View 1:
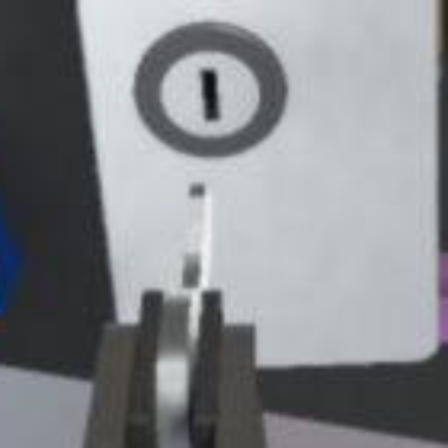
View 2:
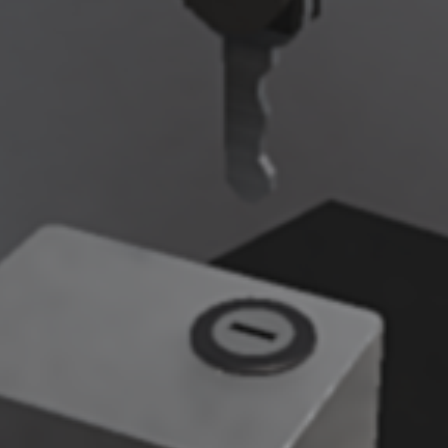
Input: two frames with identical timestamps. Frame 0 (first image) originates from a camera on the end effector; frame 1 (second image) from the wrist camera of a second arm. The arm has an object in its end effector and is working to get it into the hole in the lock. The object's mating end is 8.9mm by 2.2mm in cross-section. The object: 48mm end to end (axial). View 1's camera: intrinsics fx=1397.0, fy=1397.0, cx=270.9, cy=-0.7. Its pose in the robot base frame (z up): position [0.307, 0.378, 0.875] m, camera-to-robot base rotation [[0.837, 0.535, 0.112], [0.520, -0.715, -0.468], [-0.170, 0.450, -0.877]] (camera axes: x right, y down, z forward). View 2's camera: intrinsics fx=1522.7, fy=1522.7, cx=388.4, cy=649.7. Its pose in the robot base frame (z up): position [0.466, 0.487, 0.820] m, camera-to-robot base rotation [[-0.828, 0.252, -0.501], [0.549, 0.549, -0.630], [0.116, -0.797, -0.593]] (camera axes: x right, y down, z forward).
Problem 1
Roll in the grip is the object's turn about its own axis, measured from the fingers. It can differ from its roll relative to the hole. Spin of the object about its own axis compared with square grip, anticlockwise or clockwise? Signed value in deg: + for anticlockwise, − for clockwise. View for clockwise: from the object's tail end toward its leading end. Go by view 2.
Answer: 3
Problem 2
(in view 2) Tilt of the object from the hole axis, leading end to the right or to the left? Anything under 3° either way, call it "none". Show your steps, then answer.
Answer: Leading end at (251, 199)
20 mm back along its center line: (251, 87)
If it were straight, that would be at (250, 88)
The difference has a component of 0.9 px to the right
At about 6.16 px/mm, that's 0.9 / 6.16 = 0.1 mm
Its tail end leans asin(0.1 / 20) = 0° that way
Answer: none
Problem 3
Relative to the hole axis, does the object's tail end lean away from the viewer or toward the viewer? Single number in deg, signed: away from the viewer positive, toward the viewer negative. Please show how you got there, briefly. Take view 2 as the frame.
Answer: If it were straight, the object would be seen about 61° from end-on
It's seen about 61° from end-on
Its tail end leans 61 - 61 = 0°
Answer: 0
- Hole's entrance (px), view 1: (210, 94)
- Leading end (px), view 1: (202, 196)
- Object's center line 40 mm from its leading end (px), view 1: (181, 406)
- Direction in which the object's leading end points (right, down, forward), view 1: [0.01, -0.45, 0.89]
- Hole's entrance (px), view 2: (253, 331)
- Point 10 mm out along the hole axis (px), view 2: (252, 284)
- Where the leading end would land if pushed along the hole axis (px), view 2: (253, 331)
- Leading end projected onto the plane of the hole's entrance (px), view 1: (210, 94)
